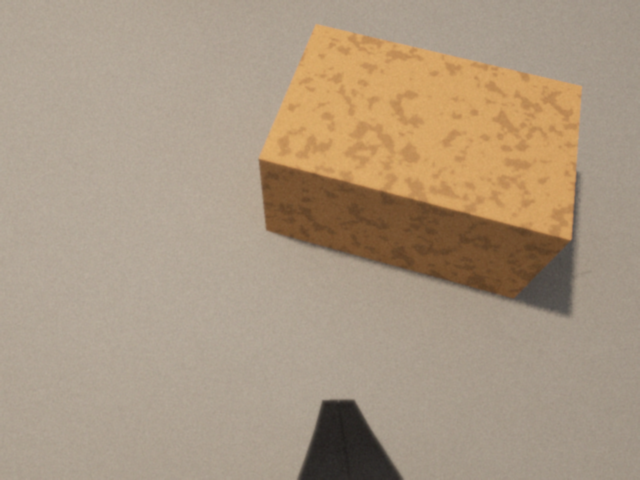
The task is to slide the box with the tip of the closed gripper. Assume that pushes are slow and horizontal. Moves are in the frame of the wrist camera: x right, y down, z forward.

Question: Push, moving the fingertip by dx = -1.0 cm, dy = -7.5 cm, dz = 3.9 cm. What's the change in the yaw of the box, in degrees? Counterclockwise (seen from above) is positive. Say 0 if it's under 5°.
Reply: -27
